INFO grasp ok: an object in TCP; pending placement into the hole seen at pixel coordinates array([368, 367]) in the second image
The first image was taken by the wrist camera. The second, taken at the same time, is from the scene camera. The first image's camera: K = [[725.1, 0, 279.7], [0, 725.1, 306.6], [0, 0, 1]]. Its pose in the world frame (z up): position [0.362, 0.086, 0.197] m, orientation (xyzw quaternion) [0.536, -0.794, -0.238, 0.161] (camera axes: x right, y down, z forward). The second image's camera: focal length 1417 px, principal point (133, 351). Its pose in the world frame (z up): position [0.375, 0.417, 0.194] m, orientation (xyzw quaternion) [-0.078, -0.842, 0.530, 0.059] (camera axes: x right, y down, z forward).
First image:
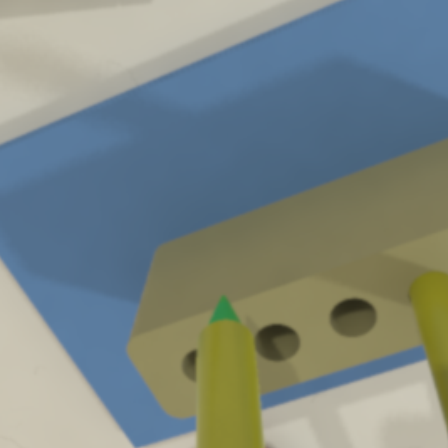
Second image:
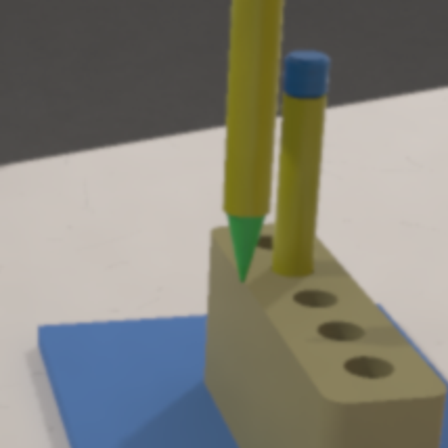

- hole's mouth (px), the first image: (204, 366)
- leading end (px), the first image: (223, 297)
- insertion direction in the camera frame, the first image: [0.00, -0.55, 0.83]
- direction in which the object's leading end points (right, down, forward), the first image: [-0.09, -0.54, 0.84]
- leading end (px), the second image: (242, 281)
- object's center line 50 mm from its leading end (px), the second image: (254, 61)
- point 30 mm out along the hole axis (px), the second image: (381, 243)
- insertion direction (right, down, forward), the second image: [-0.02, 0.90, 0.43]
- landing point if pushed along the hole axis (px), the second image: (239, 341)
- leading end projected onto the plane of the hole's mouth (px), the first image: (227, 261)

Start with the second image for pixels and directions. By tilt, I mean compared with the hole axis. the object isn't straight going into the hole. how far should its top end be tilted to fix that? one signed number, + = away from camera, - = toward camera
-5°

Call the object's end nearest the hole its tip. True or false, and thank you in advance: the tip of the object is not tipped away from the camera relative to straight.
True

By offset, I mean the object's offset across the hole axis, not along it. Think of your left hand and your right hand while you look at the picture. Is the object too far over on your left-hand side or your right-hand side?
It's too far over on the left-hand side.

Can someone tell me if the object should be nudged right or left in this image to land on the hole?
It should be nudged right.

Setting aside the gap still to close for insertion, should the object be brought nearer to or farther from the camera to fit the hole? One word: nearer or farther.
nearer

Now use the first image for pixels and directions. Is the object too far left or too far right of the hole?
right
